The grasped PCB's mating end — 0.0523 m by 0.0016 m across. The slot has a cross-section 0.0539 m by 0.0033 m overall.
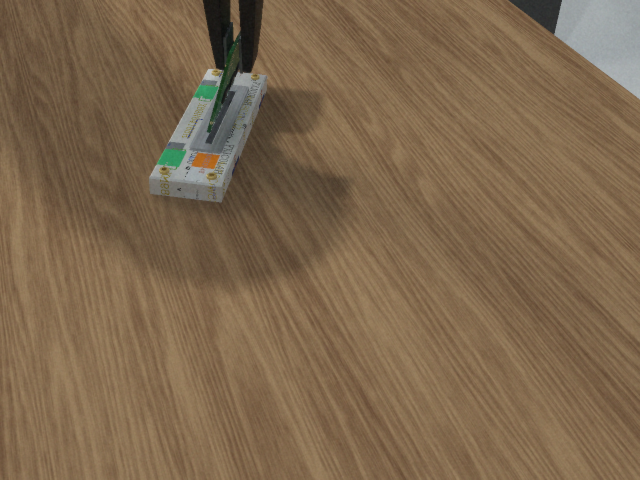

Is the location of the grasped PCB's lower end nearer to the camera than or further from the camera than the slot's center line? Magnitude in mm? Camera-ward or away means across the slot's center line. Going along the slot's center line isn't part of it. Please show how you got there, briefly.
Lower end at (220, 106), slot at (221, 115)
Gap along the axis ≈ 5.0 mm
Pushed straight in, it lands at (221, 115)
Its miss has a component of 0.0 px further from the camera
Scale that way ≈ 1.0 px/mm
Offset = 0.0 / 1.0 = 0.0 mm
=> 0.0 mm
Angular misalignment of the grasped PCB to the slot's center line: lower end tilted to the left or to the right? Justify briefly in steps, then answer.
Lower end at (220, 106)
30 mm back along its center line: (236, 52)
If it were straight, that would be at (220, 48)
The difference has a component of 15.9 px to the right
At about 2.16 px/mm, that's 15.9 / 2.16 = 7.4 mm
Its top leans asin(7.4 / 30) = 14° that way, so its lower end points to the left
=> Left
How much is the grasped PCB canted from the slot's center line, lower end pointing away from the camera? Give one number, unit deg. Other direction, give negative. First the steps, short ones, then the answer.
Lower end at (220, 106)
30 mm back along its center line: (236, 52)
If it were straight, that would be at (220, 48)
The difference has a component of 1.8 px nearer to the camera
At about 0.93 px/mm, that's 1.8 / 0.93 = 1.9 mm
Its top leans asin(1.9 / 30) = 4° that way, so its lower end points further from the camera
=> +4
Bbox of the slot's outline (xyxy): [204, 89, 236, 143]
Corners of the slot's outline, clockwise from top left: (229, 89), (236, 90), (211, 143), (204, 142)
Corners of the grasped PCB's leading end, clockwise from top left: (230, 81), (233, 82), (210, 132), (206, 131)
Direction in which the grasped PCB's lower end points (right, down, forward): [-0.30, 0.74, 0.60]
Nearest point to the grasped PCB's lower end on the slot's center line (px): (220, 106)
